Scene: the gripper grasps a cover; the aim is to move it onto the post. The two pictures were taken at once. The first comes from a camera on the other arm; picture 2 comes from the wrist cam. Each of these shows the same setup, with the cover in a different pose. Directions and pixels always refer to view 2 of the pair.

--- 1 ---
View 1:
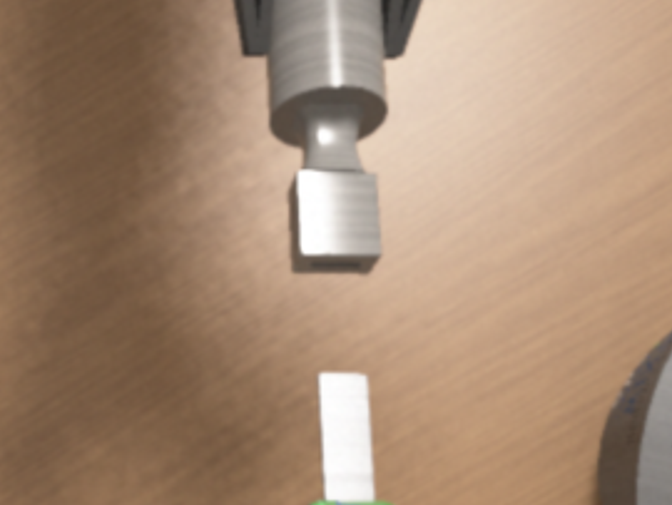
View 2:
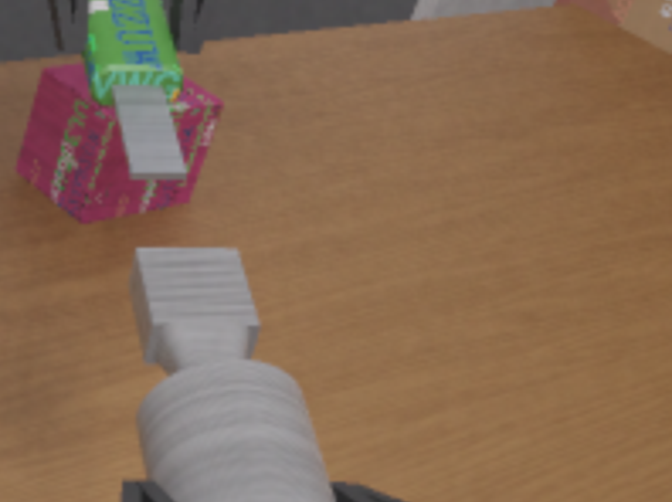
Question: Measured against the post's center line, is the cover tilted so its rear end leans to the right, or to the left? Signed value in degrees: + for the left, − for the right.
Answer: 0
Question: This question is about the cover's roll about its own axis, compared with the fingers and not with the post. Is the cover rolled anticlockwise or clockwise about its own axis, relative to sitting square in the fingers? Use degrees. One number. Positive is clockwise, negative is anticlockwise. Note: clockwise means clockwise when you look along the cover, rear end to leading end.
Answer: 0
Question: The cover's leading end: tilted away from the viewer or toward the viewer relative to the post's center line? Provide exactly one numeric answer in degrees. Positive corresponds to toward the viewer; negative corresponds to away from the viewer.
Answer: 0
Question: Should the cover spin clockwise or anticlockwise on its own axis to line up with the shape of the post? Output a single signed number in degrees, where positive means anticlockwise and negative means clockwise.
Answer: 0

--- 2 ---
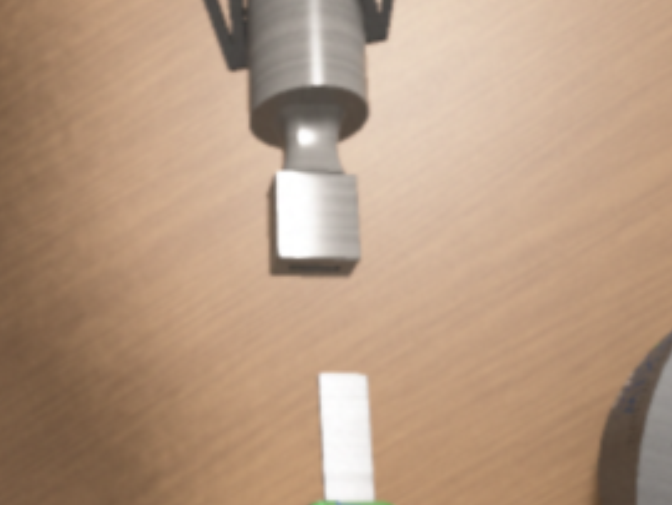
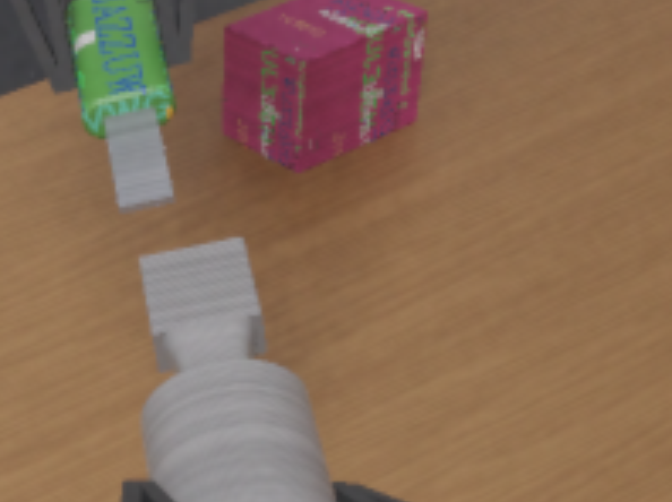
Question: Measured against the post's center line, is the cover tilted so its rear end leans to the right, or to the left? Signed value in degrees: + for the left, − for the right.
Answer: 1
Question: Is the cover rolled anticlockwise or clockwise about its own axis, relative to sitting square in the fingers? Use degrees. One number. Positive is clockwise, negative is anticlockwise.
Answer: -18
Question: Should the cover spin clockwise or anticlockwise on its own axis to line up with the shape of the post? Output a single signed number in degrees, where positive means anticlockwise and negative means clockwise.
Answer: 0

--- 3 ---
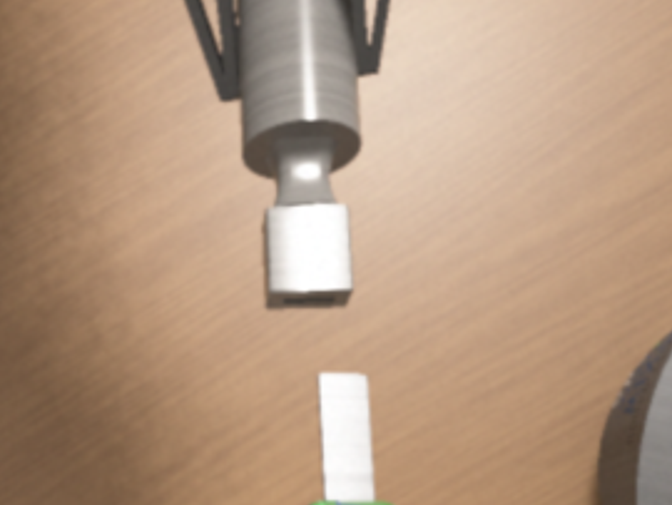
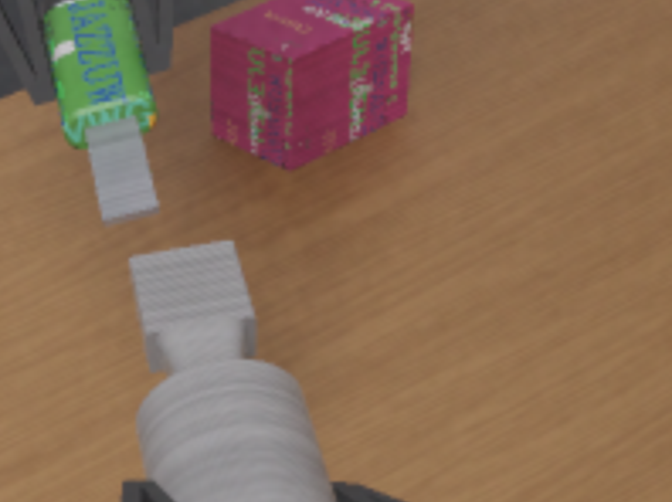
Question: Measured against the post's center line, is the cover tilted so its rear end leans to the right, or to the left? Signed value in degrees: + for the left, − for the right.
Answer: 0
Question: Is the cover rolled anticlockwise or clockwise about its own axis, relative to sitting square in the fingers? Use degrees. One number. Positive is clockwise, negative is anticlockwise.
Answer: -14
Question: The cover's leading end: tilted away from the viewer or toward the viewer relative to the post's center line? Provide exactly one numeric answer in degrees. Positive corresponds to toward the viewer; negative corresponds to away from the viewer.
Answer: 0
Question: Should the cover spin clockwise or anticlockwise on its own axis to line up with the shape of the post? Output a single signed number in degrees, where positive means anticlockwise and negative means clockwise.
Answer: 6

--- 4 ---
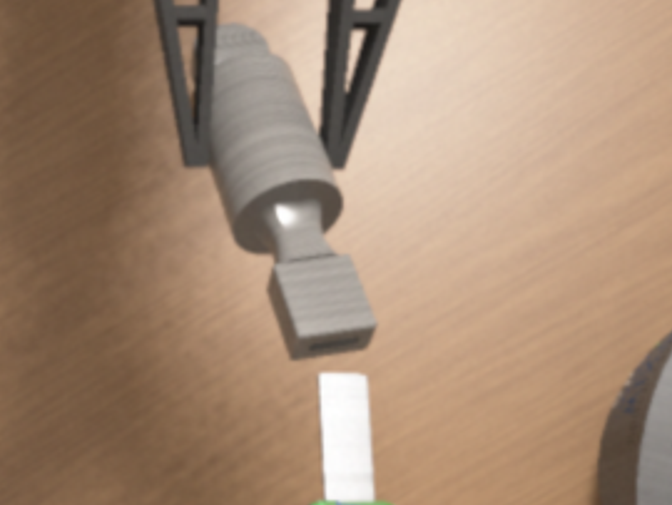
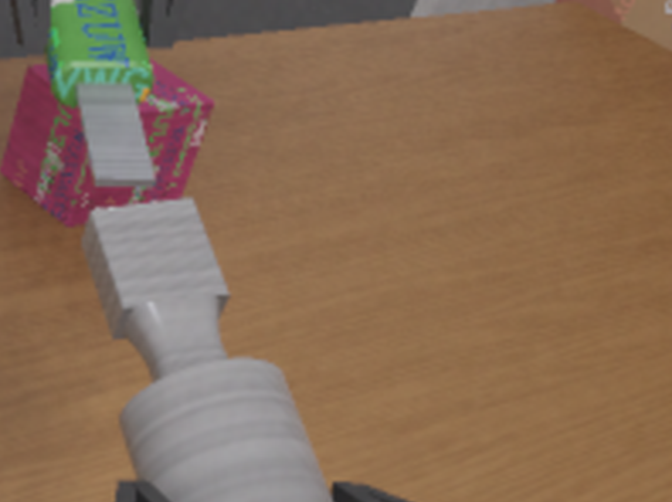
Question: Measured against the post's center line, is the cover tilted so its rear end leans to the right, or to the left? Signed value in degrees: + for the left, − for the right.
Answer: -6
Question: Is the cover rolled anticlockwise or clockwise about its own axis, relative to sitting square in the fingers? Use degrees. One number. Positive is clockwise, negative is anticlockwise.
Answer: 1
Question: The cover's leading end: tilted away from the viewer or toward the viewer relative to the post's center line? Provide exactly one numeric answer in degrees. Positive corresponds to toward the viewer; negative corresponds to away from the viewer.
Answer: 16
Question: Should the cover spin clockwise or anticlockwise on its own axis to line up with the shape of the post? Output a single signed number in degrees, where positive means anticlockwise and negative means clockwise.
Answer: 0
